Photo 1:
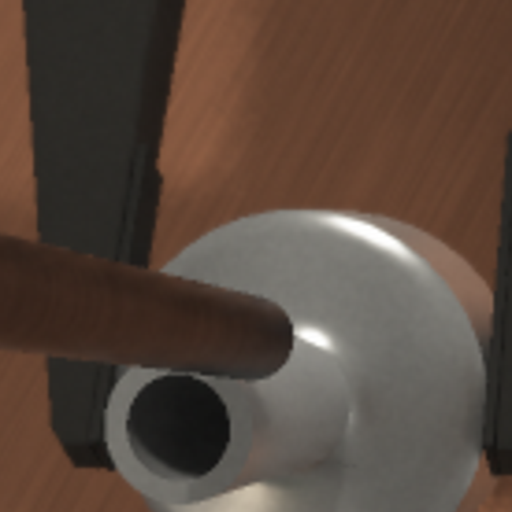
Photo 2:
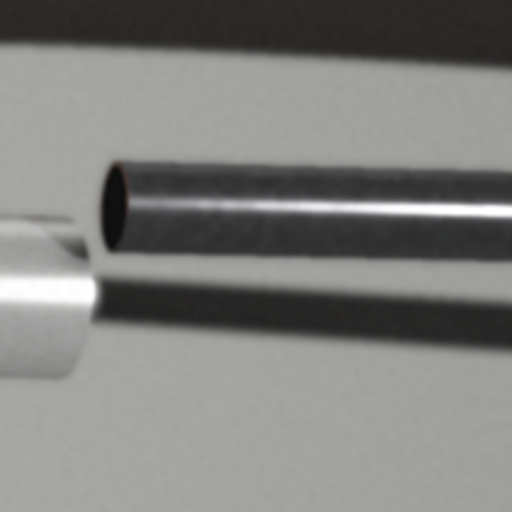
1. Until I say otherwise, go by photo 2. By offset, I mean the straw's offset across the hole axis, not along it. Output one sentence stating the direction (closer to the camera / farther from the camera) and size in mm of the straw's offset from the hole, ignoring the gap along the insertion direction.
The straw is 6.9 mm closer to the camera.
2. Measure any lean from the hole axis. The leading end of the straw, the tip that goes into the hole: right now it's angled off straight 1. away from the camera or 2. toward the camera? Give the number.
1
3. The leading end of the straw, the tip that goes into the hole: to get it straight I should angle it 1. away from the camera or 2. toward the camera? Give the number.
2
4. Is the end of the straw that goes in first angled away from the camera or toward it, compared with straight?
away
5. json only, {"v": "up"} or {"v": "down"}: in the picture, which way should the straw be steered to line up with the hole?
{"v": "down"}
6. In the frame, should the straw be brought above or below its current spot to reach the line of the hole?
Below
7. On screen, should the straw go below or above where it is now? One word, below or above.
below
